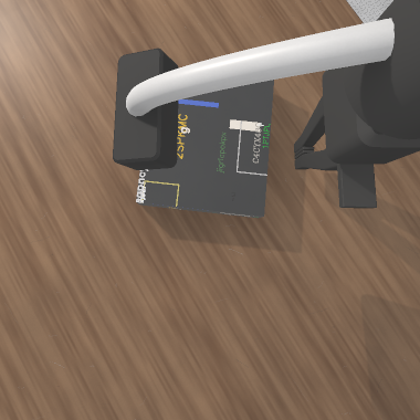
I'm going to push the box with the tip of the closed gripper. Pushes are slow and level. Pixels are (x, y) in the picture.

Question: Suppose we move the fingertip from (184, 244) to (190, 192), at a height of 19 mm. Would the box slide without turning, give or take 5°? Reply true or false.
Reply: true
